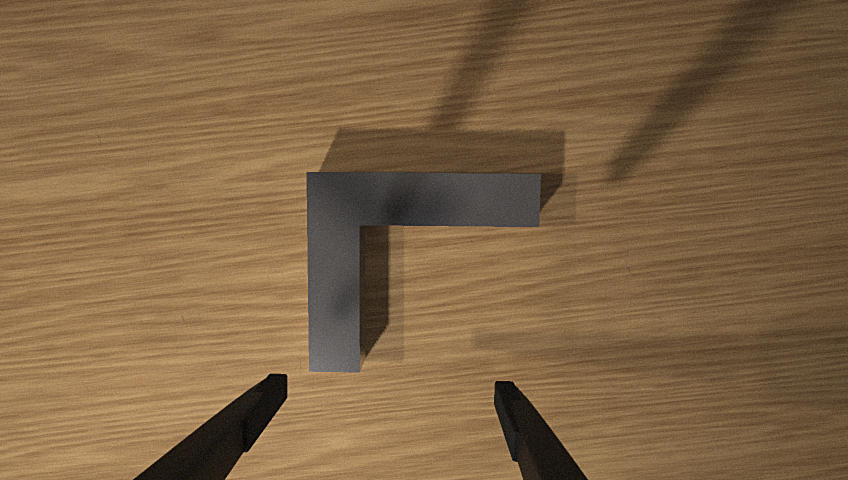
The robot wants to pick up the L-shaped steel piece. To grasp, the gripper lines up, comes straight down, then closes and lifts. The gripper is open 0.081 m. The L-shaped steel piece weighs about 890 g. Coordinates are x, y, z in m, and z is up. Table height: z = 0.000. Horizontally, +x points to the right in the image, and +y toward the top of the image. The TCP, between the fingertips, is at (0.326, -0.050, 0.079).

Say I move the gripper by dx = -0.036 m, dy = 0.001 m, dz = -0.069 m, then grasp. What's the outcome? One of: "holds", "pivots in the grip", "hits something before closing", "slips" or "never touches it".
pivots in the grip

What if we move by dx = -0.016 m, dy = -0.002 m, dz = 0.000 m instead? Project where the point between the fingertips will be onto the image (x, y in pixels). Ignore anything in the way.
(350, 393)

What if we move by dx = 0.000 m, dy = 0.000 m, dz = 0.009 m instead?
(388, 400)

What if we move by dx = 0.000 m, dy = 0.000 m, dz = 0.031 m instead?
(382, 432)

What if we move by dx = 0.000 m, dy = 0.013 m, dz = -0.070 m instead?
(401, 311)
